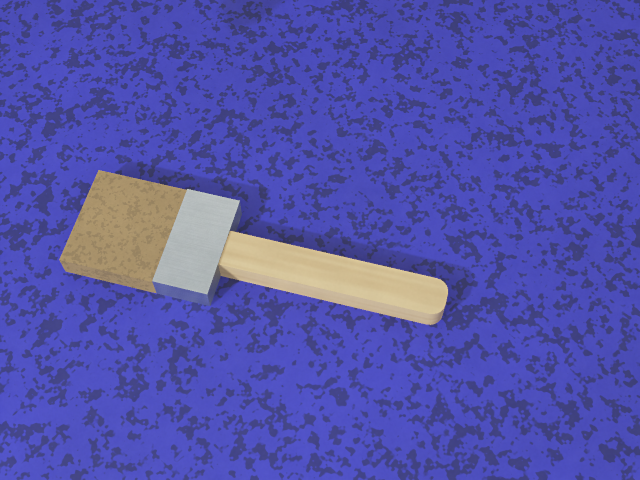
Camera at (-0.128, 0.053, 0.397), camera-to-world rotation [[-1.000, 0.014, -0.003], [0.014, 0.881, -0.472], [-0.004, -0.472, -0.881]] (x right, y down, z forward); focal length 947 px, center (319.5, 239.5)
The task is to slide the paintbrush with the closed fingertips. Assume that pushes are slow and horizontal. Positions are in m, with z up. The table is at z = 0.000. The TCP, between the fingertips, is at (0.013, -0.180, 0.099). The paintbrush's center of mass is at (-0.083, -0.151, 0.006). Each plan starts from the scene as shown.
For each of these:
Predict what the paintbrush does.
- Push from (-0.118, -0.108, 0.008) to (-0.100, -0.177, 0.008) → It slides, and turns counterclockwise by about 40° (seen from above).
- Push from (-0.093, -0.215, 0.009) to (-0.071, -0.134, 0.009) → It slides, and turns counterclockwise by about 30° (seen from above).
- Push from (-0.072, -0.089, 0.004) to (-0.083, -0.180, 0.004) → It slides, and turns clockwise by about 25° (seen from above).
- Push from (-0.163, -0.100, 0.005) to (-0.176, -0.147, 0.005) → It slides, and turns counterclockwise by about 20° (seen from above).
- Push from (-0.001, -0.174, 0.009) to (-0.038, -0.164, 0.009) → It slides along with almost no turn.
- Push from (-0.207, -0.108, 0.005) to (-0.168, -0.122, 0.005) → It slides along with almost no turn.
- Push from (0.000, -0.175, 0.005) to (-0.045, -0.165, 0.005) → It slides along with almost no turn.
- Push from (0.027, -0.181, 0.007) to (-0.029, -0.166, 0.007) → It slides along with almost no turn.
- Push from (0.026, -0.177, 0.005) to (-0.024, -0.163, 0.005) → It slides along with almost no turn.
